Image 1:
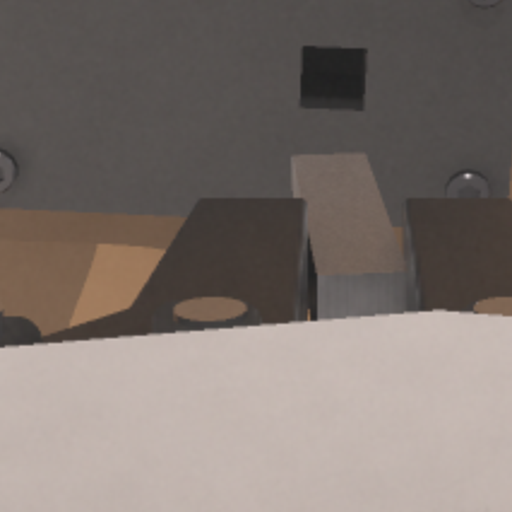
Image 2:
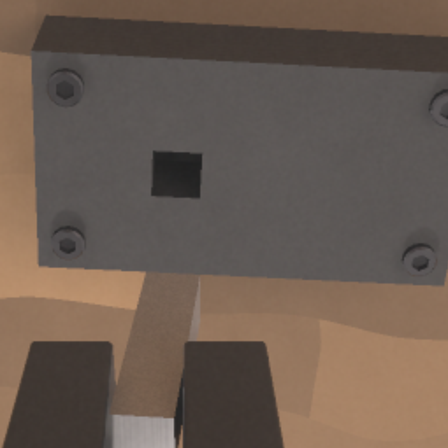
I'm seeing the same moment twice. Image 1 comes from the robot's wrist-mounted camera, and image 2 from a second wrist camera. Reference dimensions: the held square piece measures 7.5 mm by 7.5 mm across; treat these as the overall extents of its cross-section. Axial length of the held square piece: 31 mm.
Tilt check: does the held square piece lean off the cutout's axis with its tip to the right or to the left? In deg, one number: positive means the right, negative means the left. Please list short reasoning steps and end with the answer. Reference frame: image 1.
Tip at (329, 189)
30 mm back along its center line: (361, 309)
If it were straight, that would be at (327, 324)
The difference has a component of 33.3 px to the right
At about 11.94 px/mm, that's 33.3 / 11.94 = 2.8 mm
Its rear end leans asin(2.8 / 30) = 5° that way, so its tip points to the left
Answer: -5
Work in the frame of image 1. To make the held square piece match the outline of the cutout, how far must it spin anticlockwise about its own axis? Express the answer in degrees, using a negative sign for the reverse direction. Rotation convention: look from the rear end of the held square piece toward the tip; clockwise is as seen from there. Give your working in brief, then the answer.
Across its tip, its midline runs from (292, 190) to (365, 187)
Matched to the cutout, that would run from (292, 188) to (365, 189)
So it's rolled about 3° anticlockwise
Answer: -3
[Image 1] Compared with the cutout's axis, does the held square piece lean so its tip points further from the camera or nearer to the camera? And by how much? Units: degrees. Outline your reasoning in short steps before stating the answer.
If it were straight, the held square piece would be seen about 22° from end-on
It's seen about 20° from end-on
Its rear end leans 22 - 20 = 2° nearer to the camera, so its tip points further from the camera
Answer: further, 2°
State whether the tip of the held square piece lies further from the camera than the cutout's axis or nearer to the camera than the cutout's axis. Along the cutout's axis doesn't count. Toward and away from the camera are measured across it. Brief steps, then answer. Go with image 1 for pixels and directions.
Image 1: tip at (329, 189), cutout at (333, 78)
Image 2: tip at (173, 296), cutout at (176, 175)
Let g be the gap along the axis, d the offset away from image 1's camera, and s the offset to the right in image 1
s ≈ -0.4 mm
In image 1 it looks 11.4 mm out along the axis: 0.3 g + 0.95 d = 11.4
In image 2 it looks 16.8 mm out along the axis: 0.41 g - 0.91 d + 0.04 s = 16.8
Solving: g = 39.8 mm, d = -0.6 mm
Answer: nearer
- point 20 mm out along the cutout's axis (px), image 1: (333, 131)
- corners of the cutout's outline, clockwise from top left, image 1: (302, 45), (367, 48), (363, 110), (299, 107)
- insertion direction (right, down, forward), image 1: [-0.01, -0.26, 0.97]
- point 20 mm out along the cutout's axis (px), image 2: (173, 229)
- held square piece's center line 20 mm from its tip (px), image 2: (154, 382)
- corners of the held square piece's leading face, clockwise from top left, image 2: (145, 271), (200, 274), (200, 319), (147, 316)
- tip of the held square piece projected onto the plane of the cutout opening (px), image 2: (178, 178)
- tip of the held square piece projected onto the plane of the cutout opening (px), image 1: (330, 73)
